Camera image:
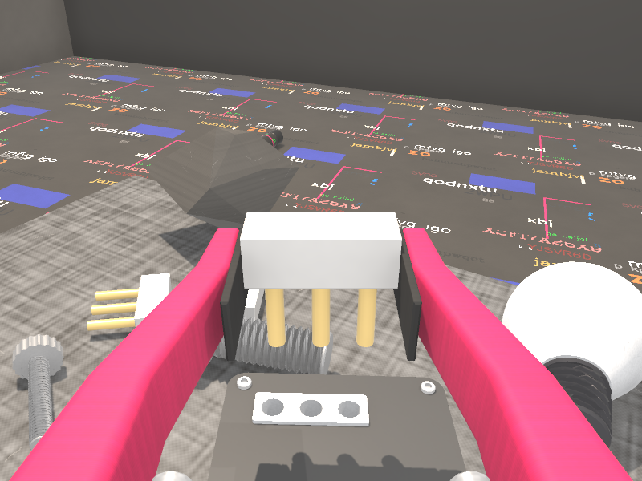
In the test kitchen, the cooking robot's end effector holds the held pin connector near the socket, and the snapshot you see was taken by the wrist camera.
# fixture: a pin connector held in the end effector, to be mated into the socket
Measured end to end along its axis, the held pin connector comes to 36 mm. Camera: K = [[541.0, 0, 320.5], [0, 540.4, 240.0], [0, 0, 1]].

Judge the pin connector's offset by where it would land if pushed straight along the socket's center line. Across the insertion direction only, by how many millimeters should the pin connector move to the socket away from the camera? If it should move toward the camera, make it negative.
+6.9 mm
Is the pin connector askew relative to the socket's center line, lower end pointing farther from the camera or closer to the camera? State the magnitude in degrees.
1° farther
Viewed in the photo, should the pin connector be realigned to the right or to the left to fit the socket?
Left
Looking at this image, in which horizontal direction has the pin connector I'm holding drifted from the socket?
To the right.
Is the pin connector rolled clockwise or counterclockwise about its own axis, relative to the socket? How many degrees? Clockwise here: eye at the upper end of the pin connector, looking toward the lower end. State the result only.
0°
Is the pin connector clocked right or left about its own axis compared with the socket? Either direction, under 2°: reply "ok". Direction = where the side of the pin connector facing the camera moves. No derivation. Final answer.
ok
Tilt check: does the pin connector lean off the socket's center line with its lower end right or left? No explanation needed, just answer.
Right
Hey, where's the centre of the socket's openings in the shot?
(311,406)
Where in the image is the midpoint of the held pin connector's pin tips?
(320,341)
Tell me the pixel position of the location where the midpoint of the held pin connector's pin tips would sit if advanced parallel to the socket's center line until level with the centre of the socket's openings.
(317,424)
